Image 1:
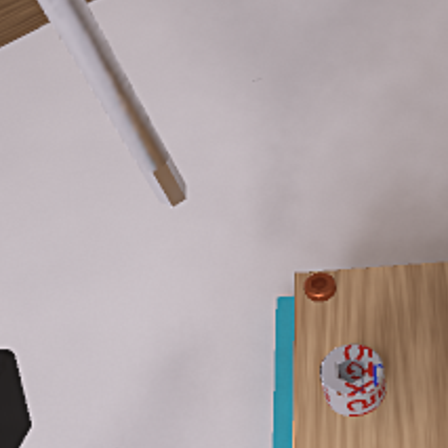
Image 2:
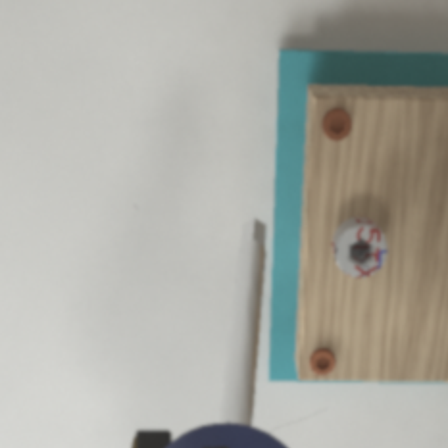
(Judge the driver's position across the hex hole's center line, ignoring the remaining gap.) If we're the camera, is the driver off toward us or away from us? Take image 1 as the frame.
away from us

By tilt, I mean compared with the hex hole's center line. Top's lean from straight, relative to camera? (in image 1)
9° toward the camera.

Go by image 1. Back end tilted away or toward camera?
toward

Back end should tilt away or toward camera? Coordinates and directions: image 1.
away

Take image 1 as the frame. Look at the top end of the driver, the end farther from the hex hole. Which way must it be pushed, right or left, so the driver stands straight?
Right

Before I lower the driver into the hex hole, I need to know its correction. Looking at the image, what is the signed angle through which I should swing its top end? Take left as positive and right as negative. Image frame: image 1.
-6°

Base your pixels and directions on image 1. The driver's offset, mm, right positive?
-21.6 mm

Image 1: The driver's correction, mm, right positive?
21.6 mm

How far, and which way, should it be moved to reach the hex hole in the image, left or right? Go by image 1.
21.6 mm right
